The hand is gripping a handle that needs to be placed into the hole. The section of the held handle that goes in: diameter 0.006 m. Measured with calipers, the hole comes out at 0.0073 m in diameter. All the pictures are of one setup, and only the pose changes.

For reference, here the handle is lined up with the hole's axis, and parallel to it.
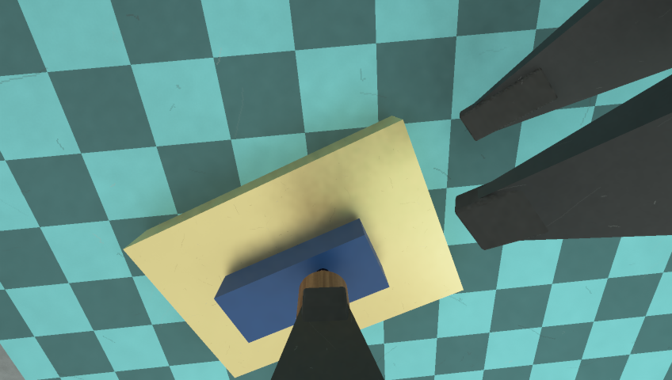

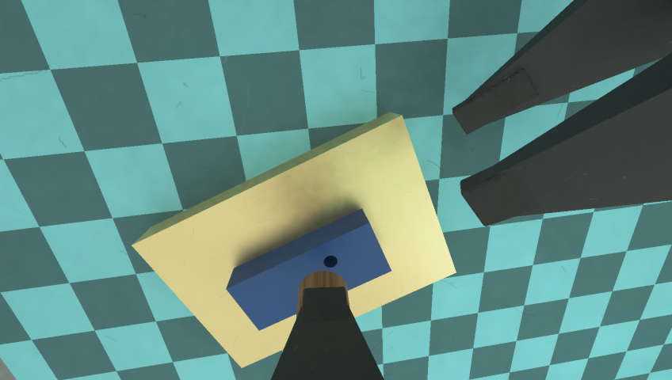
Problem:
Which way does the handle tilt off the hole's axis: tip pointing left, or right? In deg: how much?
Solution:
Right, 4°
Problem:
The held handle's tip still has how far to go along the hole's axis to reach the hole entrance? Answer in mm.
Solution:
9.3 mm

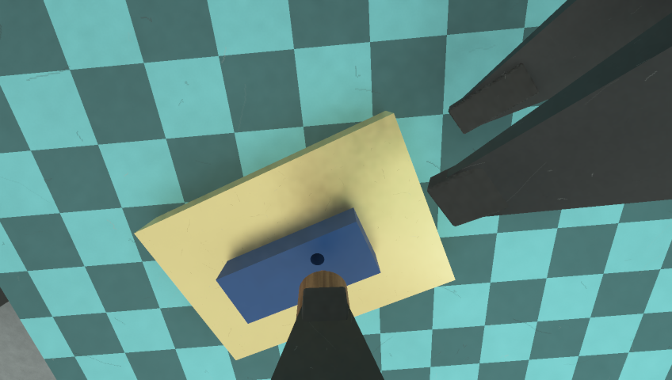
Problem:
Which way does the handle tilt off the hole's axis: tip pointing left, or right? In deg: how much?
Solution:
Left, 2°
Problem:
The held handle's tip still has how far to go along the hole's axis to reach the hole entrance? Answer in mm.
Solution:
9.7 mm

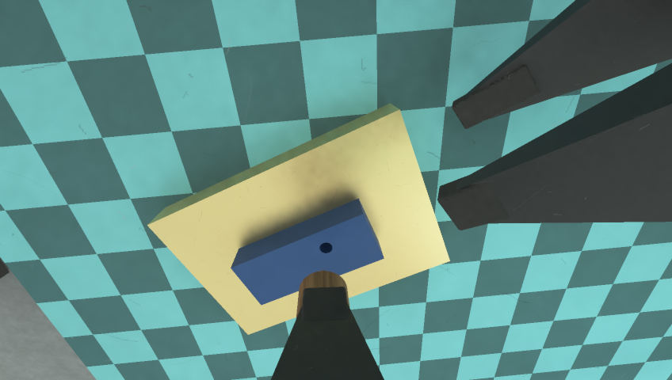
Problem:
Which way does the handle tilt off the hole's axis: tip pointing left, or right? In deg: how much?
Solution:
0°
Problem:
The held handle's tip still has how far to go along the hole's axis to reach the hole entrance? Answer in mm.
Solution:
20.9 mm
